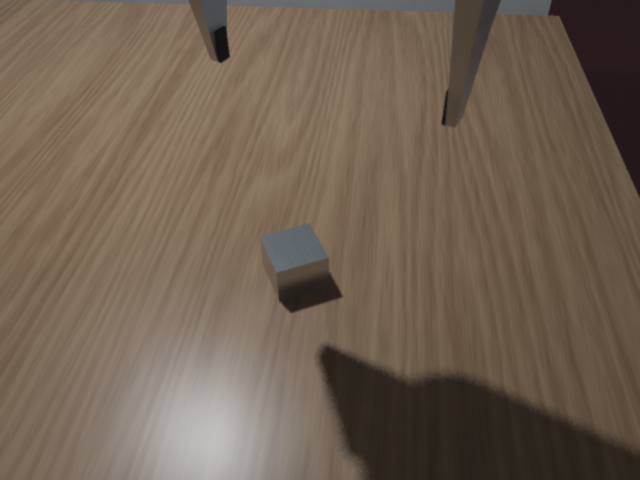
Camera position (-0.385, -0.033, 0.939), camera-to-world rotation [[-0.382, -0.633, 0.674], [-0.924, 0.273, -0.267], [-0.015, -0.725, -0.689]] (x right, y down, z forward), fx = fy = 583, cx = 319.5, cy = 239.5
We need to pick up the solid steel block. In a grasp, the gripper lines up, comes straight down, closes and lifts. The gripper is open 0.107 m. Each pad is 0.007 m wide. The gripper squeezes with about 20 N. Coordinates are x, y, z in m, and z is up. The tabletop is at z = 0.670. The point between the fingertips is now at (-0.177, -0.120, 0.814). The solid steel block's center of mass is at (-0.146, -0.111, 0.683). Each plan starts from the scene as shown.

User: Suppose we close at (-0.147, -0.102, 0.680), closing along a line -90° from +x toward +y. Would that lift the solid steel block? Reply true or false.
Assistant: true

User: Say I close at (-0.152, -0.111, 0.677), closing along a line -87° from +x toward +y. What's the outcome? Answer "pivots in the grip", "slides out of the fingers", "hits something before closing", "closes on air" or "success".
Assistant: success

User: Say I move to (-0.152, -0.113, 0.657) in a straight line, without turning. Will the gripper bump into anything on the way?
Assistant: Yes.

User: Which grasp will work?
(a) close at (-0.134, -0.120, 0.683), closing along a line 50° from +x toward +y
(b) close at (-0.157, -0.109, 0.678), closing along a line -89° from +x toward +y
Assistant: (b)

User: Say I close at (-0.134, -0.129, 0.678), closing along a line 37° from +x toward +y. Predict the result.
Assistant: It slips out as the fingers close.

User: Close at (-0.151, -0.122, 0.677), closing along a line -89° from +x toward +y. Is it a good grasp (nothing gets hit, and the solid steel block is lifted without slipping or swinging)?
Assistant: Yes

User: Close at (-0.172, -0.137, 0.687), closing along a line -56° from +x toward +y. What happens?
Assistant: The fingers miss it, and close on air.

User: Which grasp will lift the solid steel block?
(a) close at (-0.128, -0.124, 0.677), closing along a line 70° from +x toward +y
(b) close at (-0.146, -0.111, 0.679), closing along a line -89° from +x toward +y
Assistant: (b)

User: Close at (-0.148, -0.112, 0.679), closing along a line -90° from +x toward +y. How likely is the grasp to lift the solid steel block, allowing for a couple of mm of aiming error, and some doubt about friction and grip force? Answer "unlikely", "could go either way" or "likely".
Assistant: likely
